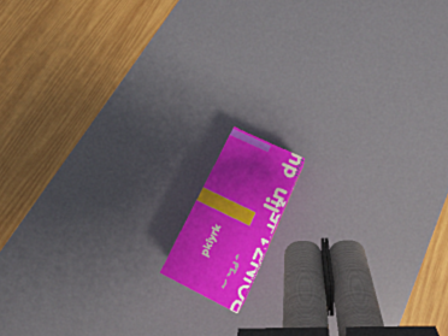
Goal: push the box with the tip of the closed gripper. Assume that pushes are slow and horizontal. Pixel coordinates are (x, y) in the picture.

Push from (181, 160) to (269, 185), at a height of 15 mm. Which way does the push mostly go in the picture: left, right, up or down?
right

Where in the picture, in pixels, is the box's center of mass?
(239, 213)

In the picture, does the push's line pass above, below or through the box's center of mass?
Above it

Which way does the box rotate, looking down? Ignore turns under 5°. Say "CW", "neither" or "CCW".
CW
